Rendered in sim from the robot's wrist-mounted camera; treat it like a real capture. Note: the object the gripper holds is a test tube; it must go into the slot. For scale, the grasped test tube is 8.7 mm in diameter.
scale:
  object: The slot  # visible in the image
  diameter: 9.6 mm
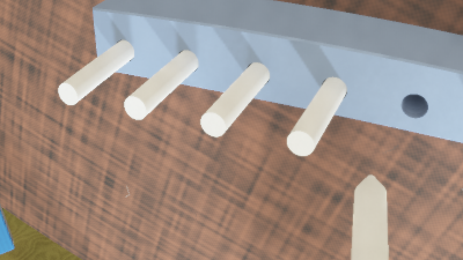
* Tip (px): [370, 178]
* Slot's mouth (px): [414, 106]
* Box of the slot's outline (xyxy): [401, 94, 428, 118]
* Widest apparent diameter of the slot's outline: 27 px
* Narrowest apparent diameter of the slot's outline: 24 px
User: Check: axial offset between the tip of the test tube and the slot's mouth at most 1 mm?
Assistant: No
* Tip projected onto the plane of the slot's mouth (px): [400, 102]
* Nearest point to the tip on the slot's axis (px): [388, 182]
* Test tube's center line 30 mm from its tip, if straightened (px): [344, 247]
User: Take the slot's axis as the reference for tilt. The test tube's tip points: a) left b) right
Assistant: a
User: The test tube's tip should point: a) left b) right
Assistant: b
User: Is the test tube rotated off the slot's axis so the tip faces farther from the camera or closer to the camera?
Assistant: Farther
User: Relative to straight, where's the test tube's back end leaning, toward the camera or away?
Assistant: It's leaning toward the camera.
